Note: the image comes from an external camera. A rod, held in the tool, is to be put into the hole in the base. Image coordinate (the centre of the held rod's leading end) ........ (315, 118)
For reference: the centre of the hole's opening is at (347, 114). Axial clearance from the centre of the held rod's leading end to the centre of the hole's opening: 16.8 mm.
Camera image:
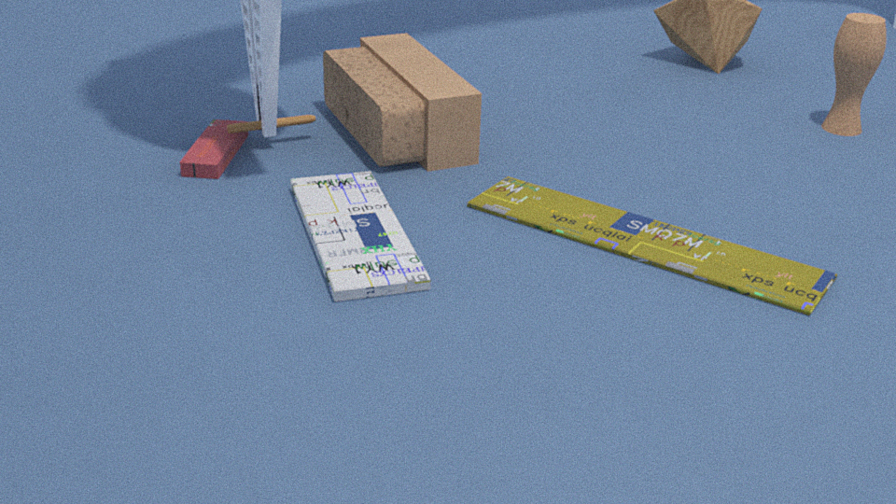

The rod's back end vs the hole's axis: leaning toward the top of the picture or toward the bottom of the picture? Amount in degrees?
0.0°
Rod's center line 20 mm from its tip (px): (275, 123)
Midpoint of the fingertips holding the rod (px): (266, 131)
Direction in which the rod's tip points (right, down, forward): [0.92, -0.16, 0.35]
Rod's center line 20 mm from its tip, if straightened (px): (275, 123)
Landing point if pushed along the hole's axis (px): (347, 114)
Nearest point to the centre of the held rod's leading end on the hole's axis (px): (315, 118)
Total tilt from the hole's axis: 0.1°
